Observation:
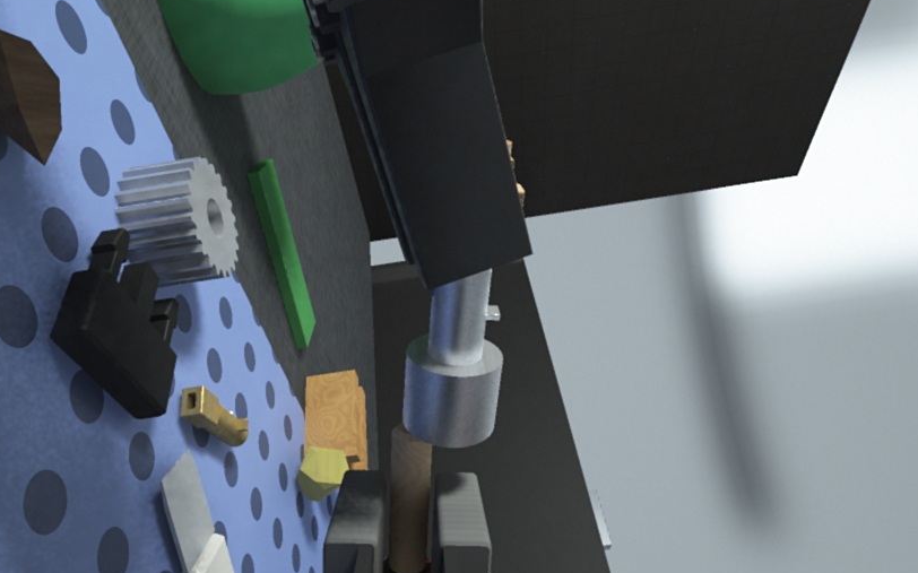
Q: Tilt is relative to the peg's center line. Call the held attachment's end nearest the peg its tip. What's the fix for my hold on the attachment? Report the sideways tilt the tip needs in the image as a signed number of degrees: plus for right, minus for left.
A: 2°
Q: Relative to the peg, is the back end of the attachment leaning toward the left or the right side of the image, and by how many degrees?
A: Toward the right side, 2 degrees
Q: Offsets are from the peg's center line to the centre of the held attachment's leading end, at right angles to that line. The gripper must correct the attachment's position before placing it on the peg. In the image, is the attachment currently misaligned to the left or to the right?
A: To the right
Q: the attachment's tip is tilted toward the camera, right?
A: no
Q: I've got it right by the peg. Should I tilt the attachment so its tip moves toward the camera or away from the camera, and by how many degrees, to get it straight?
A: Tip toward the camera, 8°
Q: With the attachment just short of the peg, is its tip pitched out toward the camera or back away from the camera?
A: Back away from the camera
